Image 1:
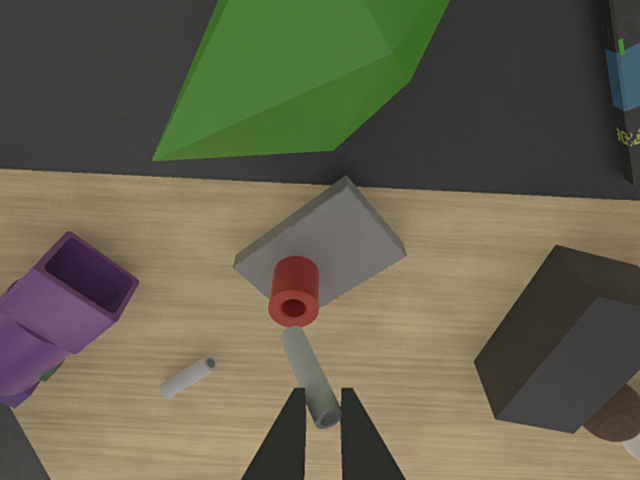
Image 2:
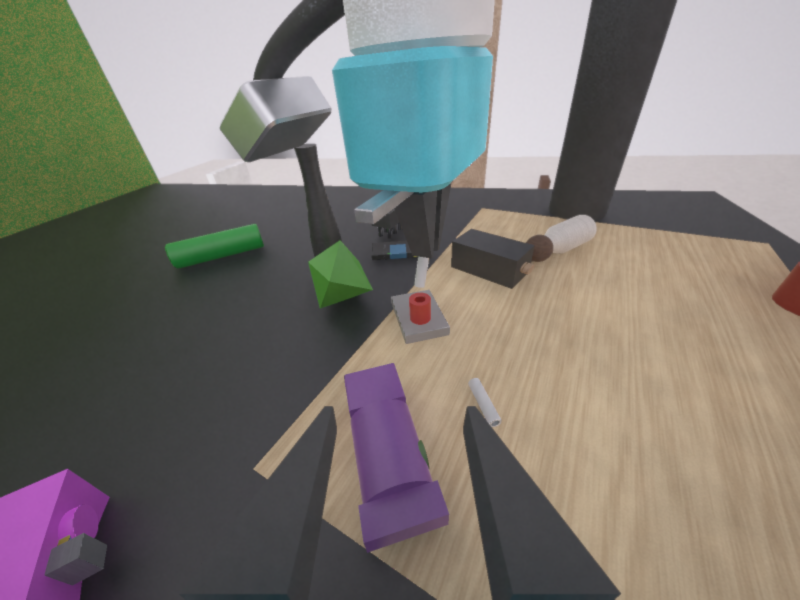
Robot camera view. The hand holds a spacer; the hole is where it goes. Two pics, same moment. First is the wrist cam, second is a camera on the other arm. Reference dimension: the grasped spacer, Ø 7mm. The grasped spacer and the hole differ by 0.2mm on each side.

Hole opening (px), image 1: [293, 309]
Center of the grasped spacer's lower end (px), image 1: [291, 335]
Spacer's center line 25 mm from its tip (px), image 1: [325, 411]
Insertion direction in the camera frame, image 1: [0.00, -0.55, 0.83]
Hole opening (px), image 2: [419, 298]
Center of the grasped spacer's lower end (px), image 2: [419, 286]
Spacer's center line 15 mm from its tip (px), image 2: [422, 263]
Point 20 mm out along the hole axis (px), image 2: [419, 273]
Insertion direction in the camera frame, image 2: [0.06, 0.80, 0.60]
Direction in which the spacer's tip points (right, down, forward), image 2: [-0.13, 0.94, 0.30]
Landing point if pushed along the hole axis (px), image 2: [419, 298]
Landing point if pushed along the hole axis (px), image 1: [293, 309]
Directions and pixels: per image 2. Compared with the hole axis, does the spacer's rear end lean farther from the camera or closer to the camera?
Farther
